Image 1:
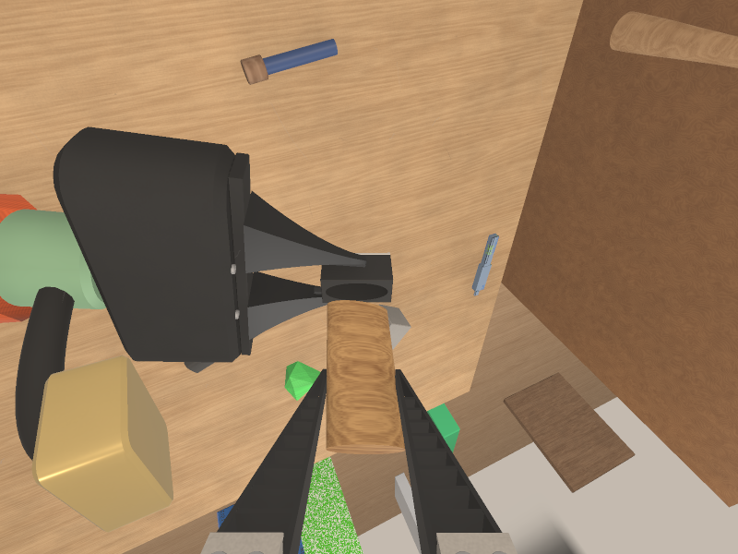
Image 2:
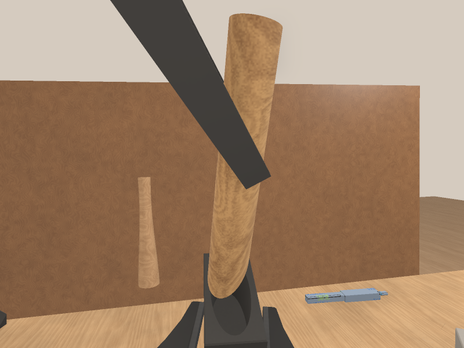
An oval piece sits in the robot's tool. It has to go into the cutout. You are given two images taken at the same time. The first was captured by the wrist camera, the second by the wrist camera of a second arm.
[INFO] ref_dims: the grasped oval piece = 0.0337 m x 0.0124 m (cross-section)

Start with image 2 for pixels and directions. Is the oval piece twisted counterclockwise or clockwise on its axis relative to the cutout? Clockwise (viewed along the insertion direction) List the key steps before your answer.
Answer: Across its tip, its midline runs from (212, 257) to (248, 264)
Matched to the cutout, that would run from (211, 260) to (248, 261)
So it's rolled about 16° clockwise
So: clockwise
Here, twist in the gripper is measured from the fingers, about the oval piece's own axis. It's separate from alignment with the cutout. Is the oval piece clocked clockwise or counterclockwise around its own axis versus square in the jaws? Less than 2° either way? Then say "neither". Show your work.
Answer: Across its tip, its midline runs from (212, 257) to (248, 264)
Square in the fingers, that would run from (211, 260) to (248, 261)
So it's rolled about 17° clockwise
So: clockwise
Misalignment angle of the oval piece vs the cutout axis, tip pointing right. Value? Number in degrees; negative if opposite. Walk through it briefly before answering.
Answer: Tip at (229, 261)
50 mm back along its center line: (247, 111)
If it were straight, that would be at (234, 112)
The difference has a component of 13.0 px right
At about 3.74 px/mm, that's 13.0 / 3.74 = 3.5 mm
Its rear end leans asin(3.5 / 50) = 4° that way, so its tip points left
So: -4
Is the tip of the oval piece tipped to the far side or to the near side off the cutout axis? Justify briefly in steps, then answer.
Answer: Tip at (229, 261)
50 mm back along its center line: (247, 111)
If it were straight, that would be at (234, 112)
The difference has a component of 2.2 px to the far side
At about 0.83 px/mm, that's 2.2 / 0.83 = 2.7 mm
Its rear end leans asin(2.7 / 50) = 3° that way, so its tip points to the near side
So: near side
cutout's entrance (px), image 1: (356, 292)
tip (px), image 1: (357, 308)
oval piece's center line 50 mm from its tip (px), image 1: (363, 398)
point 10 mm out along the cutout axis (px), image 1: (356, 305)
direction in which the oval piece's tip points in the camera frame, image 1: [-0.07, -0.74, 0.67]
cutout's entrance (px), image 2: (230, 289)
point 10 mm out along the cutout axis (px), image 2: (230, 267)
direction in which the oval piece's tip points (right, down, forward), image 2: [-0.10, 0.92, 0.37]
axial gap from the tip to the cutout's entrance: 12.4 mm
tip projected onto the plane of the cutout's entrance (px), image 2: (229, 288)
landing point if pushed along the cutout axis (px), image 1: (357, 291)
